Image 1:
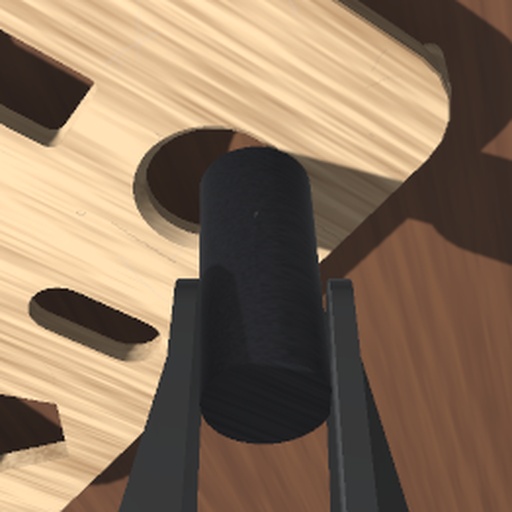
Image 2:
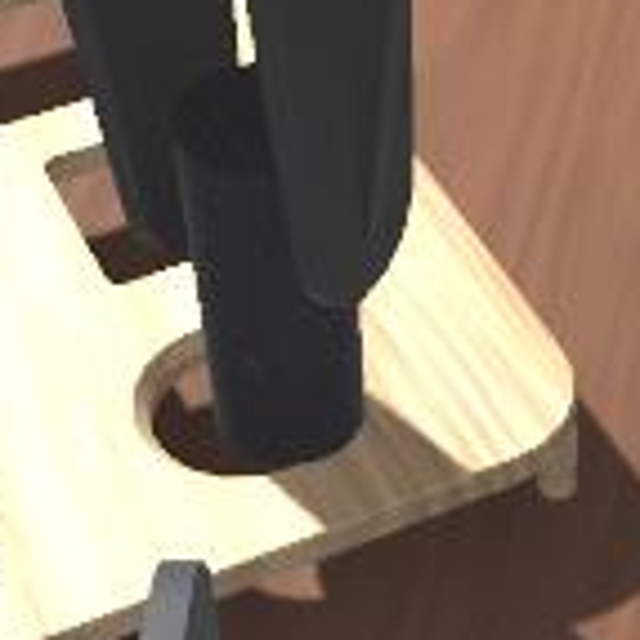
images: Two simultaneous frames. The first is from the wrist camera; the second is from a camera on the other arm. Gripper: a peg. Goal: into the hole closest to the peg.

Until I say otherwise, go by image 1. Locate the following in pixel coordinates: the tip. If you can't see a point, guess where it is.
(255, 190)
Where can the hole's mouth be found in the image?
(215, 192)
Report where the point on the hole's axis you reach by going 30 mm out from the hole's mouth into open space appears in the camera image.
(212, 320)
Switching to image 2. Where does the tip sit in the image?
(290, 409)
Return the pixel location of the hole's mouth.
(241, 396)
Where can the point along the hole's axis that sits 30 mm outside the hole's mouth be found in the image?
(214, 217)
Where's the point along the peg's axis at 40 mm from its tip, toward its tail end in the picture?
(265, 164)
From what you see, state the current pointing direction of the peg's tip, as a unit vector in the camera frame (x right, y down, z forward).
[0.00, 0.60, 0.80]
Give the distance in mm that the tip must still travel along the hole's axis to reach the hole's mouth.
0 mm
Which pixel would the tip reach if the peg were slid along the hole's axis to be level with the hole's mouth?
(290, 411)
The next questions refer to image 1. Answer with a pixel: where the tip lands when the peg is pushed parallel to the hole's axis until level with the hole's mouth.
(255, 189)
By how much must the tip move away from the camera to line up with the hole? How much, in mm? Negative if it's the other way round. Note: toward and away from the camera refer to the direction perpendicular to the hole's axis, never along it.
1
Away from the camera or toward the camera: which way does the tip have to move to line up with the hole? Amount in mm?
Away, 1 mm
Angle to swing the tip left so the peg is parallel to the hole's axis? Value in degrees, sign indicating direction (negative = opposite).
-1
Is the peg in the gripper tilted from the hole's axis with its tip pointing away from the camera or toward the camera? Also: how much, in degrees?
0°
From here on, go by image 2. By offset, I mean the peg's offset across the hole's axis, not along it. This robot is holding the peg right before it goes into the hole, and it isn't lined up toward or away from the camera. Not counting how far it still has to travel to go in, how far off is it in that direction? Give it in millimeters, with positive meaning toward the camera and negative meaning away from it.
+4 mm
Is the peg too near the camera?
Yes
